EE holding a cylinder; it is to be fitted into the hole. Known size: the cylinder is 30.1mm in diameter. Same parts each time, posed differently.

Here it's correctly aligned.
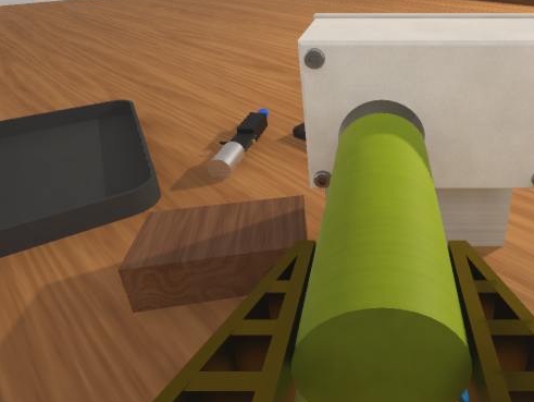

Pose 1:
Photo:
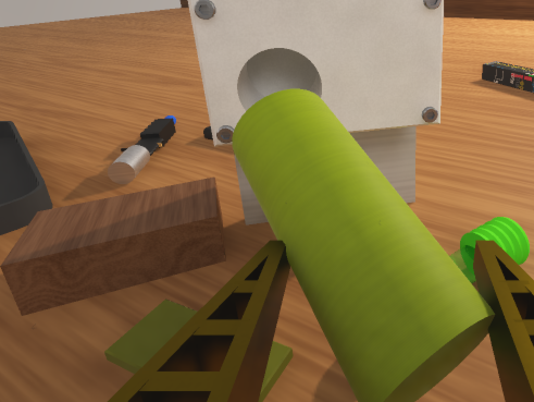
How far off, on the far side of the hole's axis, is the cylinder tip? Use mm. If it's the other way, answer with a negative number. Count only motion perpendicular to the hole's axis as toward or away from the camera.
+2.6

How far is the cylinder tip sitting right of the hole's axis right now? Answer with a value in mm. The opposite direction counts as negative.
+1.9
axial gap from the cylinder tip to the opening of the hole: 36.0 mm

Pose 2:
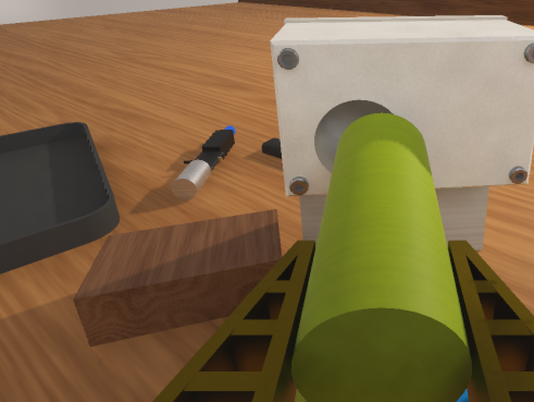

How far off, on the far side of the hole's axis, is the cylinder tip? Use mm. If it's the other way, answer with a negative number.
+2.0

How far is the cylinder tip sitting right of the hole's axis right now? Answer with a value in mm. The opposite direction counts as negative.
+7.1
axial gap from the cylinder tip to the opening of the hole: 7.7 mm

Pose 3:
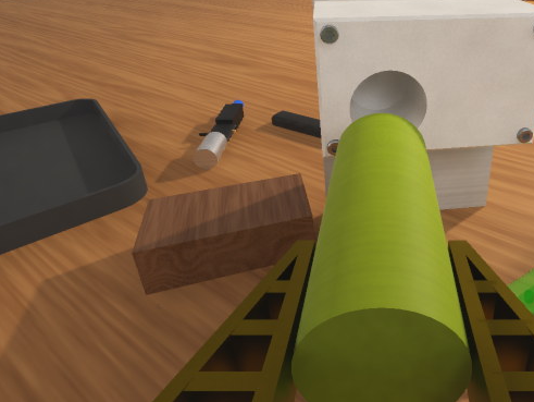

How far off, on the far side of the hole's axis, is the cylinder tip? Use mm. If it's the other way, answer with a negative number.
+2.1

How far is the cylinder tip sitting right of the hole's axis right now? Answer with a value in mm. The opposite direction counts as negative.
-7.6
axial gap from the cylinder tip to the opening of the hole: 28.7 mm

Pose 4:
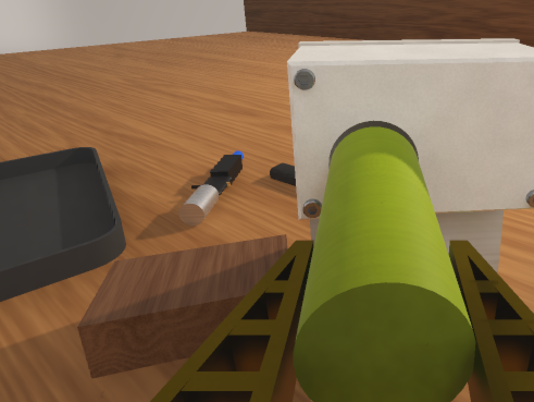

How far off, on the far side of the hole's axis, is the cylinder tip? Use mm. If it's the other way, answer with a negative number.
+0.5

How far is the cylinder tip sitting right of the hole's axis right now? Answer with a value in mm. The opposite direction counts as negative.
-0.1
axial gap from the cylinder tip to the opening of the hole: 2.9 mm

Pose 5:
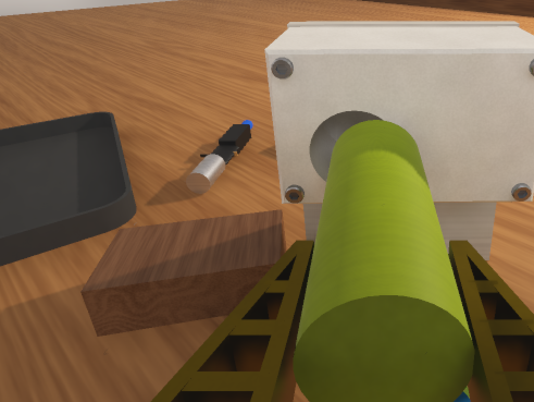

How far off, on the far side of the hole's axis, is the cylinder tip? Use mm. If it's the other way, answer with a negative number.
+1.1

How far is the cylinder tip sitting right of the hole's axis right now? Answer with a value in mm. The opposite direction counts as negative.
+7.2
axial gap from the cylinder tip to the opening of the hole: 3.2 mm

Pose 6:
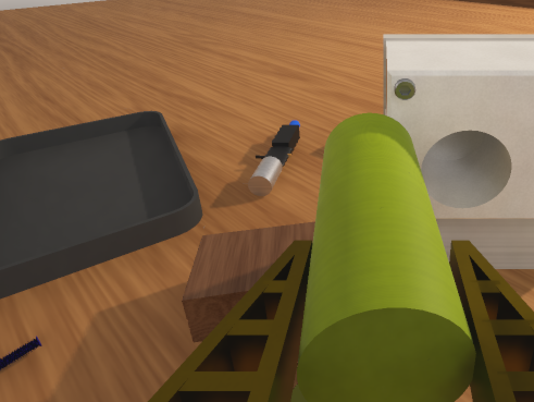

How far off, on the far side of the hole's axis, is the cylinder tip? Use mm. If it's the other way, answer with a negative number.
-13.3

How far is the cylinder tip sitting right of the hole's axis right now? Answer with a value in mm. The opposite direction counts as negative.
-31.6
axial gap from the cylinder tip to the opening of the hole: 1.2 mm

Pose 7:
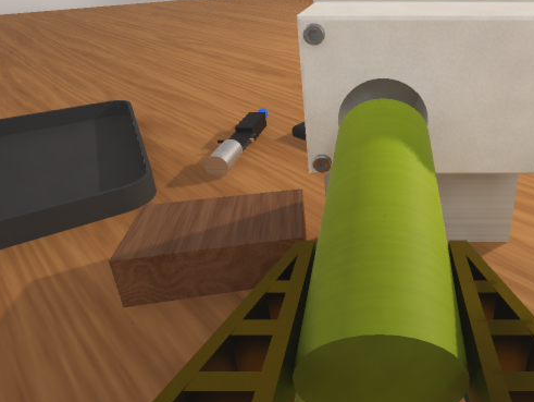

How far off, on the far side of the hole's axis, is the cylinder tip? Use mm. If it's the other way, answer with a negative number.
+2.4

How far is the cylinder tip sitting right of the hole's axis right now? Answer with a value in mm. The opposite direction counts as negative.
0.0
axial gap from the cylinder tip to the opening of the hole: 8.7 mm
